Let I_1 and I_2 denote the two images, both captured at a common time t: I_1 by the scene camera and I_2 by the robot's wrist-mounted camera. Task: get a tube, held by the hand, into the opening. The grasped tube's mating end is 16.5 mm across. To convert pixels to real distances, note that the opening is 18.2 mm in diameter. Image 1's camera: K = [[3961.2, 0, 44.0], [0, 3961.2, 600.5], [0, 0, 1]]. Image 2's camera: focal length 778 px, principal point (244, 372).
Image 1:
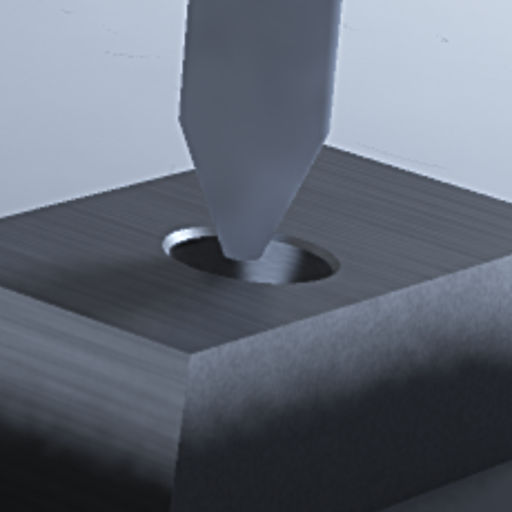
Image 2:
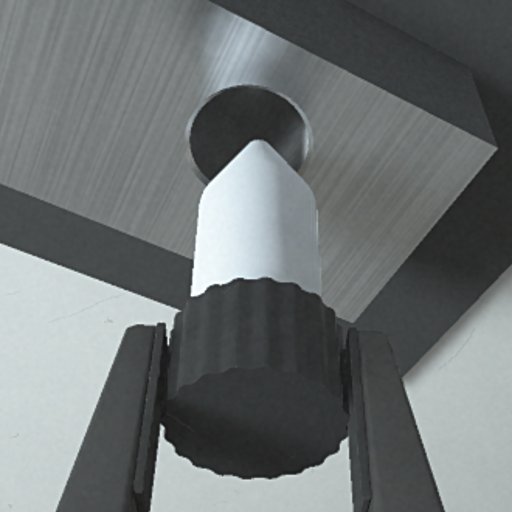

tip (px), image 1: (242, 255)
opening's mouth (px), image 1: (251, 254)
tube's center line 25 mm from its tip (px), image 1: (262, 33)
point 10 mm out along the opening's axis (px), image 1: (263, 167)
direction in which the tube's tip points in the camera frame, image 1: [-0.07, 0.92, 0.38]
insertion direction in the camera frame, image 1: [-0.11, 0.92, 0.38]
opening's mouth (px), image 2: (248, 146)
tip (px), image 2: (258, 151)
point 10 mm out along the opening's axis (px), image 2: (246, 183)
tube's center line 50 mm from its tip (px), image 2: (255, 411)
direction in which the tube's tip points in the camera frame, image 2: [0.02, -0.76, 0.65]
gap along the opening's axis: 0.000 m
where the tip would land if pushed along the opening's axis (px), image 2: (258, 150)
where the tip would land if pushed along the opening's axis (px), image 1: (242, 257)
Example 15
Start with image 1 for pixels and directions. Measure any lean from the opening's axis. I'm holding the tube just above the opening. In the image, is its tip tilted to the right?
Yes
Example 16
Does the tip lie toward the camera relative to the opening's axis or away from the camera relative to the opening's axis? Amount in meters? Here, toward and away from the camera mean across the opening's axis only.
toward, 0.001 m
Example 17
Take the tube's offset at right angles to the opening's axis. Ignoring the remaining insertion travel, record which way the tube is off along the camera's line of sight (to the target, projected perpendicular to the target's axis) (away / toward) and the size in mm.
Toward, 1 mm
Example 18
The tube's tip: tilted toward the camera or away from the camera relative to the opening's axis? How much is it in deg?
0°
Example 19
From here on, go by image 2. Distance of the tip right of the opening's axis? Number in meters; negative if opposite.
0.002
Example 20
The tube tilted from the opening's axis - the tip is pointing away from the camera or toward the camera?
toward
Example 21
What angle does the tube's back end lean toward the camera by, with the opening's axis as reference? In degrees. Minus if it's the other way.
-2
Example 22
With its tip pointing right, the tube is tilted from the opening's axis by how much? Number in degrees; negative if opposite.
-1
